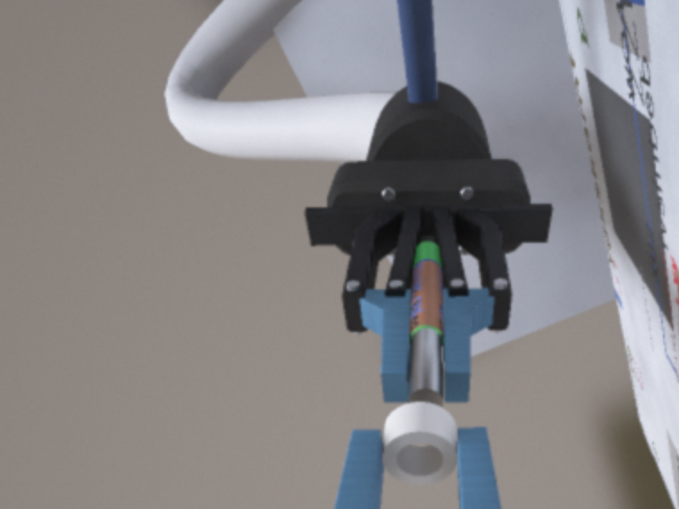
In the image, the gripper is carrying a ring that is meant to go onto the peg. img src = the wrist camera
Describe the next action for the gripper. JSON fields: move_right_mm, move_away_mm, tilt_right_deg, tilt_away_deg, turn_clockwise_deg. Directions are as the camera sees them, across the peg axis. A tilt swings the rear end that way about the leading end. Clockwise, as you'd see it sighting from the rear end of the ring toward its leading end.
{"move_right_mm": 1.2, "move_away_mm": -0.9, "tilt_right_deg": 0, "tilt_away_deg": 0, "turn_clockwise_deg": 0}
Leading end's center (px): [420, 430]
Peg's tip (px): [425, 403]
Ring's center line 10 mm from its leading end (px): [420, 455]
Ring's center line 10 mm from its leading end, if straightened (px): [420, 455]
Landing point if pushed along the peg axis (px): [421, 405]
